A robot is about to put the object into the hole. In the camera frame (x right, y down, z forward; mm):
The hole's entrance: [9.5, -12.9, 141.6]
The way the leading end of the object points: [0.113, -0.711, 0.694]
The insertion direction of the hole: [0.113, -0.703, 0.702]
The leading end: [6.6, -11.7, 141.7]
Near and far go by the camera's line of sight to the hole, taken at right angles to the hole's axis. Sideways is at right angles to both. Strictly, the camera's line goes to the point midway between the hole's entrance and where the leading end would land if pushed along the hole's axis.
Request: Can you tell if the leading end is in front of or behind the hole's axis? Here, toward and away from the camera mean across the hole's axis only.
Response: behind
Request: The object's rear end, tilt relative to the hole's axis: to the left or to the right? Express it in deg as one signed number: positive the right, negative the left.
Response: 0
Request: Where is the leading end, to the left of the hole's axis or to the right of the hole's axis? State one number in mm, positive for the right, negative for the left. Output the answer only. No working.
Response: -2.7
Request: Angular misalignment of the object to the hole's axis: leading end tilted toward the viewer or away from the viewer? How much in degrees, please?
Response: 1 degree toward
